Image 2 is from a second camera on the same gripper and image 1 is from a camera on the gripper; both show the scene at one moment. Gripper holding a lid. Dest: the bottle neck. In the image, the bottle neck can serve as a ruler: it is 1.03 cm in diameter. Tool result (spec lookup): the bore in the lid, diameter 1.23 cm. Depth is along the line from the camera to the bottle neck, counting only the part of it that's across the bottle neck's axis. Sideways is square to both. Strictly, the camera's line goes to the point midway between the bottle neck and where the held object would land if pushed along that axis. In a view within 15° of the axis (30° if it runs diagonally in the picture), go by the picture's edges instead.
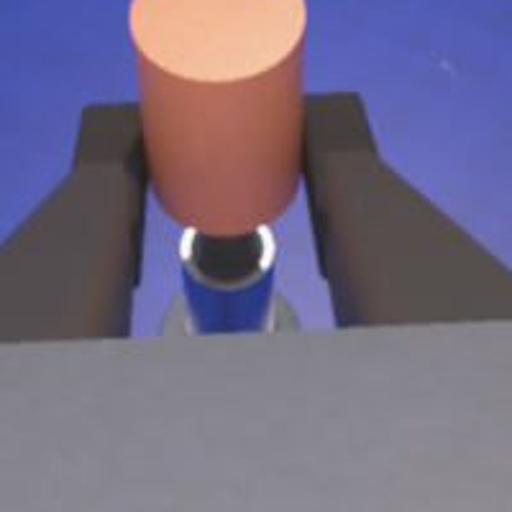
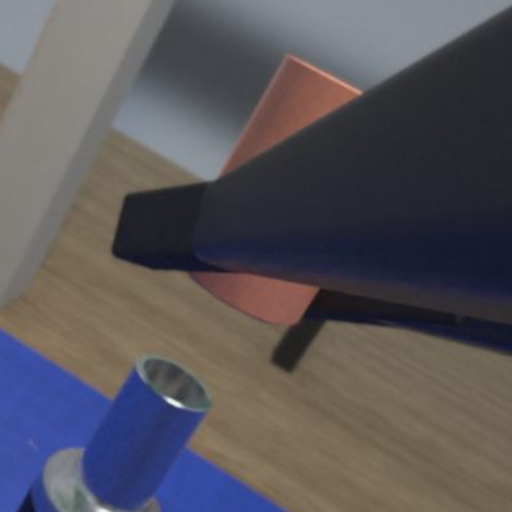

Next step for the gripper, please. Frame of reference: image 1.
It's lined up and straight, so slide it straight on.

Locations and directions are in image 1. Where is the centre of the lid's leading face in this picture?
[225, 173]

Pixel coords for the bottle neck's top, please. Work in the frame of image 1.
[227, 247]

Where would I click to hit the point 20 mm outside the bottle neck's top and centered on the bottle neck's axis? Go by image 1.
[223, 136]

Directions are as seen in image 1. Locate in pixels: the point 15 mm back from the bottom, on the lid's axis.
[220, 80]

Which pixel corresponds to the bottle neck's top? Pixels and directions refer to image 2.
[175, 380]

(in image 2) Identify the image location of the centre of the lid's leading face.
[235, 285]

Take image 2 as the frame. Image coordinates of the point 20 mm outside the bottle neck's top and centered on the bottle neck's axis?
[262, 240]

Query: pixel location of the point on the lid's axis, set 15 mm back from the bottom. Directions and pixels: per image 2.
[306, 169]

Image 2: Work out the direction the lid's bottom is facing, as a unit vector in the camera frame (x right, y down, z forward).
[-0.44, 0.83, 0.34]

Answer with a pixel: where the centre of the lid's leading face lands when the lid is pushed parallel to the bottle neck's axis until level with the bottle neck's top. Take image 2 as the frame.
[175, 382]

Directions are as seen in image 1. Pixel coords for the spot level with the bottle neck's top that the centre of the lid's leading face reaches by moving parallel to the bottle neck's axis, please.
[227, 249]

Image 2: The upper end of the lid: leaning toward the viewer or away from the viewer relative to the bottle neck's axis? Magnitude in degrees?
1° toward

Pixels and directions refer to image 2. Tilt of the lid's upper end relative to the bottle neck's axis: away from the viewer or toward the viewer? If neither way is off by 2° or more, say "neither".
neither
